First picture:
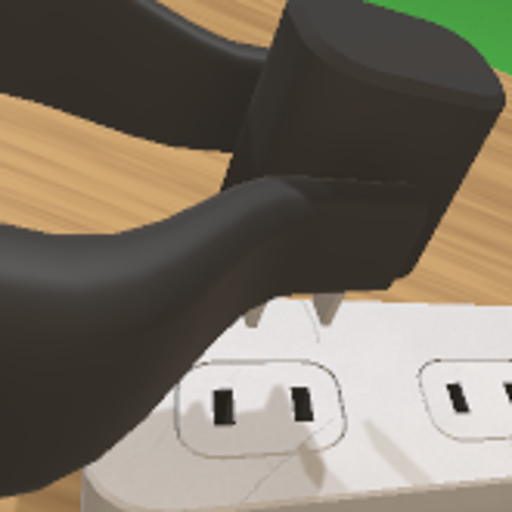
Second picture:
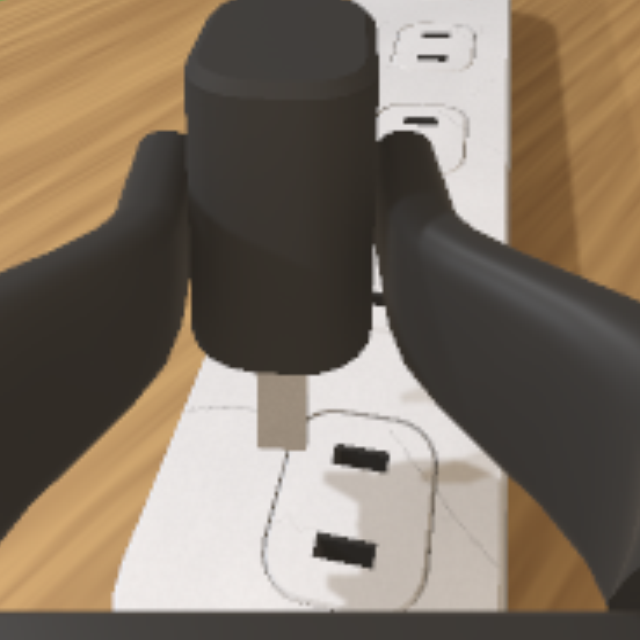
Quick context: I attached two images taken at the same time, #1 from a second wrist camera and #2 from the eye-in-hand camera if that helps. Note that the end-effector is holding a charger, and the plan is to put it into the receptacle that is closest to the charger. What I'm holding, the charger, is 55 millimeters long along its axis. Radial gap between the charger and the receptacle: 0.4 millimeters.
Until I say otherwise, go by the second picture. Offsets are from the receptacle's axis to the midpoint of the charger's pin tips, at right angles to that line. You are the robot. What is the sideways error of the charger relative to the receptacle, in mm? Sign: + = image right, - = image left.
-7.4 mm

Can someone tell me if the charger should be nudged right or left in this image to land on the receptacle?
It should be nudged right.

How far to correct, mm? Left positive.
-7.4 mm

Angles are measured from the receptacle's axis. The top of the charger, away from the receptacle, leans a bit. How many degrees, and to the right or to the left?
6° to the right

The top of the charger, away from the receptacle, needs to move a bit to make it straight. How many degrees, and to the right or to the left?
6° to the left

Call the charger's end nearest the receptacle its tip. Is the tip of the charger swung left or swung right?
It's swung left.

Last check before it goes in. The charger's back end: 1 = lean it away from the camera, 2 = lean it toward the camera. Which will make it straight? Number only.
2

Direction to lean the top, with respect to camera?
Toward the camera.

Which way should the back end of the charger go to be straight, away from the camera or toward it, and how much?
Toward the camera, 6 degrees.

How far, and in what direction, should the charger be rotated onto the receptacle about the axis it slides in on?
10 degrees clockwise

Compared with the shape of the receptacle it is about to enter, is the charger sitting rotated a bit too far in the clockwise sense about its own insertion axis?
No

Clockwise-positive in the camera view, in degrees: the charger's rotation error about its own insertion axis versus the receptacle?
-10°

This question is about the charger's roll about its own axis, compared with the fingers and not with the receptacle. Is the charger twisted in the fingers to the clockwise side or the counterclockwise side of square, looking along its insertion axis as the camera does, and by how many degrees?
the clockwise side, 5 degrees

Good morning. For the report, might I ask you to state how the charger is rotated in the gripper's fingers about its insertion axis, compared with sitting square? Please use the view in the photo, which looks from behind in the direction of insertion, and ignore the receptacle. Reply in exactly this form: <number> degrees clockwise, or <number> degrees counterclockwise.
5 degrees clockwise

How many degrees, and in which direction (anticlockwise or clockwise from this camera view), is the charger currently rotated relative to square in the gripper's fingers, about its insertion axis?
5°, clockwise

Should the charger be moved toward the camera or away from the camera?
toward the camera

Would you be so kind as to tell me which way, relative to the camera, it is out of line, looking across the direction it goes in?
Away from the camera

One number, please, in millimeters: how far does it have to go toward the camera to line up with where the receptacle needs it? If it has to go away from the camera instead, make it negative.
+4.7 mm
